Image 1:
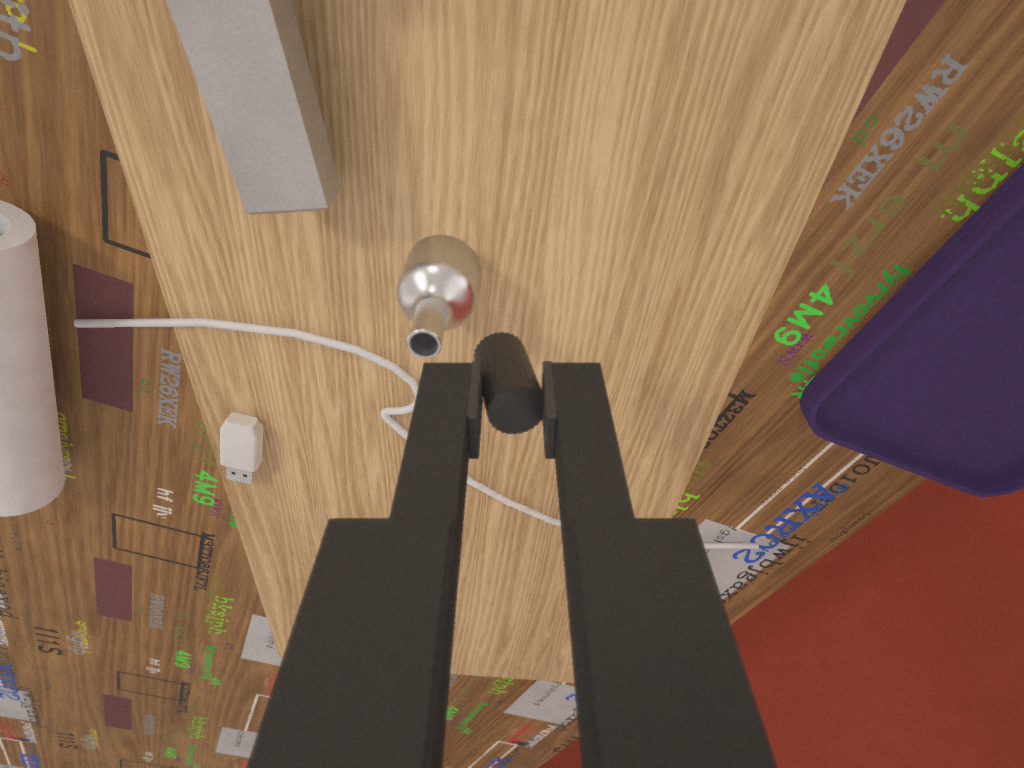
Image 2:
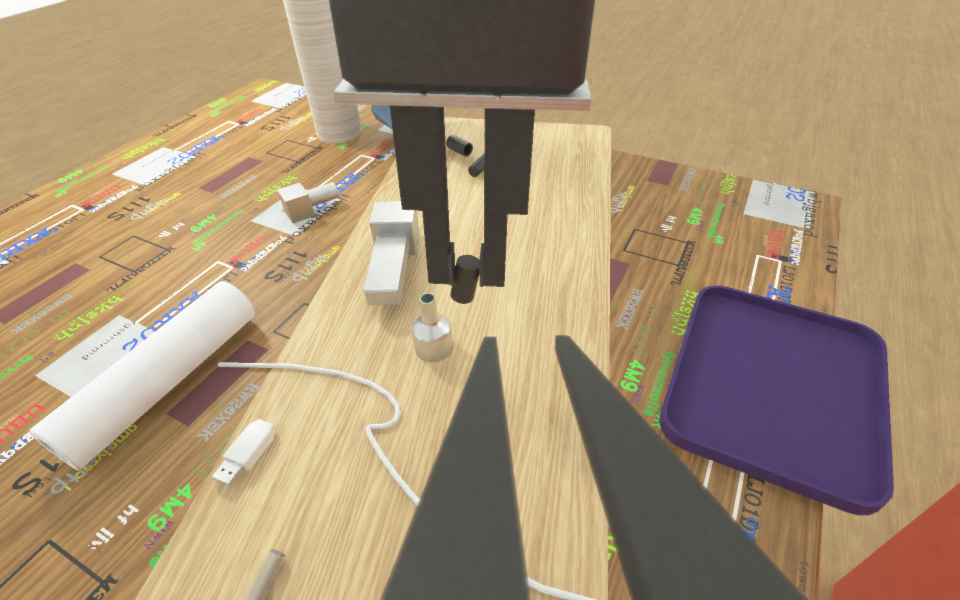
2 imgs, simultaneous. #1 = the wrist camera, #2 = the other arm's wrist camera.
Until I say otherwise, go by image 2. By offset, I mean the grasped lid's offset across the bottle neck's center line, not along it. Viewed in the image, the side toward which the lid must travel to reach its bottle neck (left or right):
Left
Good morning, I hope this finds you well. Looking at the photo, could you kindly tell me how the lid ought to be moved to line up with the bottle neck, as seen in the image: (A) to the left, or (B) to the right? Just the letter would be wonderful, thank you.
A
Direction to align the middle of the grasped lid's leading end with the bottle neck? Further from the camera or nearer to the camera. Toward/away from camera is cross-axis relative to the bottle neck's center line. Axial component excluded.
Further
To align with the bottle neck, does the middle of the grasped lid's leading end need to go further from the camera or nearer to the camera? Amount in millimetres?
Further, 5.0 mm
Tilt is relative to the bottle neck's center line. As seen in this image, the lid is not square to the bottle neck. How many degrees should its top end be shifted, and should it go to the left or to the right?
12.4 degrees, to the left
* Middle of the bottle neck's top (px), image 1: [424, 344]
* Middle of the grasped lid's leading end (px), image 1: [499, 354]
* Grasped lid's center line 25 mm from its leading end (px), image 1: [515, 405]
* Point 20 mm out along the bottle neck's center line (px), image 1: [412, 386]
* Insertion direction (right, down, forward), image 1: [0.03, -0.62, 0.78]
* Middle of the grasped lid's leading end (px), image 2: [461, 295]
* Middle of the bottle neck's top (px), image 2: [427, 298]
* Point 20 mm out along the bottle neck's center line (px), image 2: [424, 274]
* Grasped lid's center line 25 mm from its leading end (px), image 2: [468, 265]
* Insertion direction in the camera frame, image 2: [0.03, 0.72, 0.69]
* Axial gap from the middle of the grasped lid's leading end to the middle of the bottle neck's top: 3.6 mm
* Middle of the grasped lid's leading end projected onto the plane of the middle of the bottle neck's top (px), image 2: [462, 300]
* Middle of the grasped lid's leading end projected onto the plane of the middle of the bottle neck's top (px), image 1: [500, 347]
